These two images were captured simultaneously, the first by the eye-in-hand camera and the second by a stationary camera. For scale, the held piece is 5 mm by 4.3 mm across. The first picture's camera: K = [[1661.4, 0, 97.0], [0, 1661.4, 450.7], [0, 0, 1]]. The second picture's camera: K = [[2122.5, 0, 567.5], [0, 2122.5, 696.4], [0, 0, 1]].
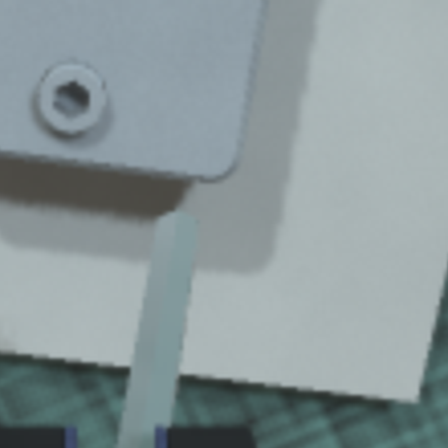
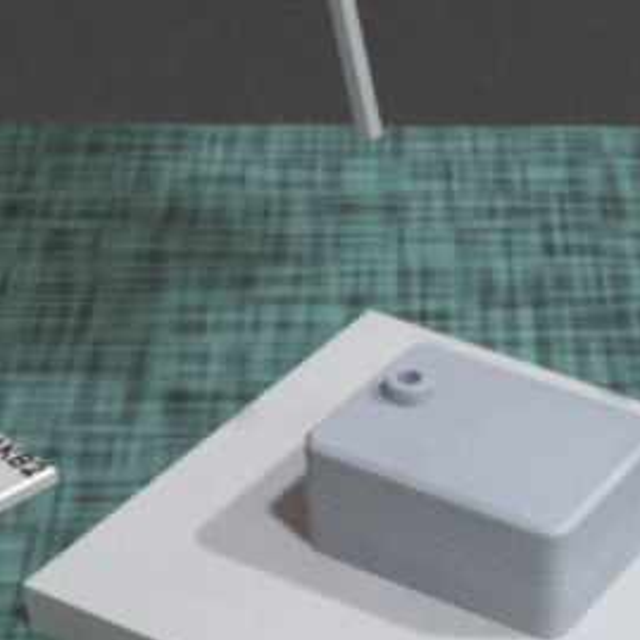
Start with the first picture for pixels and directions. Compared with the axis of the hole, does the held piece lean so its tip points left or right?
Right
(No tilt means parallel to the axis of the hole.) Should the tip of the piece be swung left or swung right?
It should be swung left.
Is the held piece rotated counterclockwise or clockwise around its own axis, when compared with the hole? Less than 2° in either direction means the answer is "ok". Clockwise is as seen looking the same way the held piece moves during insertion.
Counterclockwise
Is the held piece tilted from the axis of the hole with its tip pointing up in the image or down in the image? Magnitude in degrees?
16° up
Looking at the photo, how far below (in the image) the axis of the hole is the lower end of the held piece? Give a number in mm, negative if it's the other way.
1.0
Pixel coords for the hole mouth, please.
(71,100)
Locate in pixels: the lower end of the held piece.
(178,227)
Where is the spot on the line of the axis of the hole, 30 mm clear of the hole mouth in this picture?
(69,154)
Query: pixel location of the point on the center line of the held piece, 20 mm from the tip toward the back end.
(160,337)
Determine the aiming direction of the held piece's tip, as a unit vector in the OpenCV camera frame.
[0.12, -0.64, 0.76]
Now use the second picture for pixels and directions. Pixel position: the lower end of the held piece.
(370,137)
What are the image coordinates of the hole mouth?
(409,377)
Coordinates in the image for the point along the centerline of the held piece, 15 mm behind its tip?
(352,53)
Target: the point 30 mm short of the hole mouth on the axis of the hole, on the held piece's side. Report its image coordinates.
(406,244)
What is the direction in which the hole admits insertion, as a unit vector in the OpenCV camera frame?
[-0.03, 0.75, 0.66]
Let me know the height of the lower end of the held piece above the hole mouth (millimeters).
57.3
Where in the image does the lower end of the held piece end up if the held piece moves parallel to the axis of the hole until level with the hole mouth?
(378,406)
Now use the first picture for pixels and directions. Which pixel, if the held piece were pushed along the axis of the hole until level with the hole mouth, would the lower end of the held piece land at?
(158,107)
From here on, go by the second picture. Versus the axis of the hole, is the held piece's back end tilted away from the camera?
Yes
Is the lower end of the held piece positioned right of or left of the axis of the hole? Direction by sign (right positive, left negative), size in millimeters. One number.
-6.2
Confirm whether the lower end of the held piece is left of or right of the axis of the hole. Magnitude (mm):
6.2 mm left
